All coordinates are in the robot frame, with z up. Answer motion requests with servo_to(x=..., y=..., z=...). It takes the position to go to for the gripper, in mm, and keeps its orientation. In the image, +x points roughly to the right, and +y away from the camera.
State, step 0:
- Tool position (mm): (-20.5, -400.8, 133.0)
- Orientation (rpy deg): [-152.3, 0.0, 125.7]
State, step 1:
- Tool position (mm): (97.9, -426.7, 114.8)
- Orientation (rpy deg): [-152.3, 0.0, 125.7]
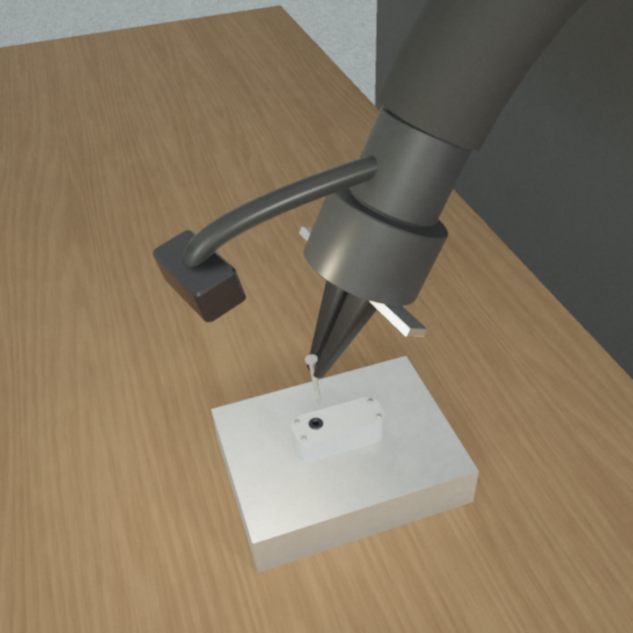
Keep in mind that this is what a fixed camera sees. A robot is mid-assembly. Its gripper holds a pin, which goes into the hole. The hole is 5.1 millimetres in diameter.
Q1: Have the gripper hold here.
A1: servo_to(x=97.9, y=-426.7, z=114.8)
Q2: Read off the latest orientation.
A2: [-152.3, 0.0, 125.7]
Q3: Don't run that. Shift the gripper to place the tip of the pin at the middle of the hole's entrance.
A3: servo_to(x=94.7, y=-428.7, z=96.6)
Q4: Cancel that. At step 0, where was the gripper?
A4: (-20.5, -400.8, 133.0)
